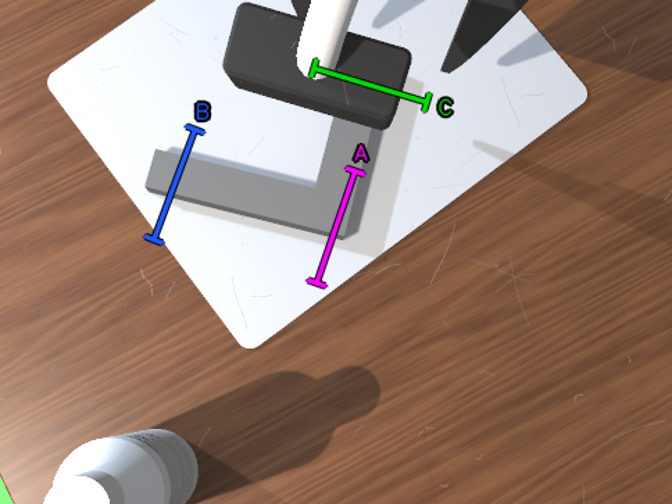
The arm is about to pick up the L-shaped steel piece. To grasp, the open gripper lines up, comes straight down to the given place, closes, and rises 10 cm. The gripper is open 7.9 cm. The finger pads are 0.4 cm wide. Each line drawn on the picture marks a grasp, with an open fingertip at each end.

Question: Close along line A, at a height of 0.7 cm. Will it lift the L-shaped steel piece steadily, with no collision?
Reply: No
